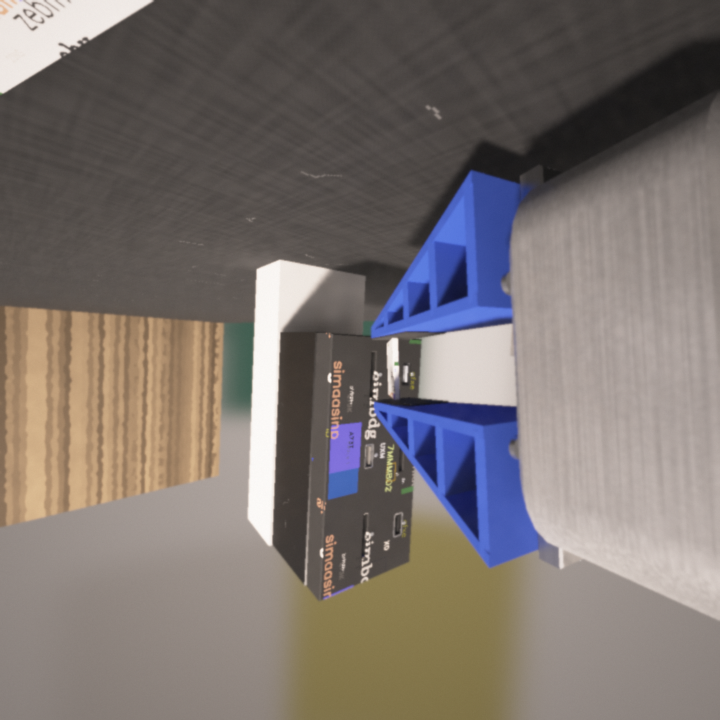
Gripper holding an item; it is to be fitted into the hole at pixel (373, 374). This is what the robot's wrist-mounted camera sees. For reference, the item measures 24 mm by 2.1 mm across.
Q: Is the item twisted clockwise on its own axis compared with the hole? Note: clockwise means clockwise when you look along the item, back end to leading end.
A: No
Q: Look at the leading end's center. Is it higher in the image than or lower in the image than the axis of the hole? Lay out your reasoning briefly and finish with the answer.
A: Leading end at [389, 369], hole at [373, 374]
Gap along the axis ≈ 23.3 mm
Pushed straight in, it lands at [361, 365]
Its miss has a component of 7.4 px toward the top of the picture
Scale that way ≈ 1.86 px/mm
Offset = 7.4 / 1.86 = 4.0 mm
Answer: Higher
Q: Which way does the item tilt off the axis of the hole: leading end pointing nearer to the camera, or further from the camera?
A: Further
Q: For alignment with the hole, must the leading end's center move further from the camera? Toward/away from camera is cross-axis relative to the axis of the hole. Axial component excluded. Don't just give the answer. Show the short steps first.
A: Leading end at [389, 369], hole at [373, 374]
Gap along the axis ≈ 23.3 mm
Pushed straight in, it lands at [361, 365]
Its miss has a component of 13.1 px nearer to the camera
Scale that way ≈ 1.48 px/mm
Offset = 13.1 / 1.48 = 8.9 mm
Answer: Yes
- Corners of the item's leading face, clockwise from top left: [386, 344], [391, 344], [393, 394], [388, 394]
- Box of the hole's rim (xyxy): [370, 352, 376, 397]
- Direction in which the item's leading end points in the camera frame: [0.01, 0.03, 1.00]
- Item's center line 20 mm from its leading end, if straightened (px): [420, 373]
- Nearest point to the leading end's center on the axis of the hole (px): [402, 379]
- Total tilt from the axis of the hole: 37 degrees
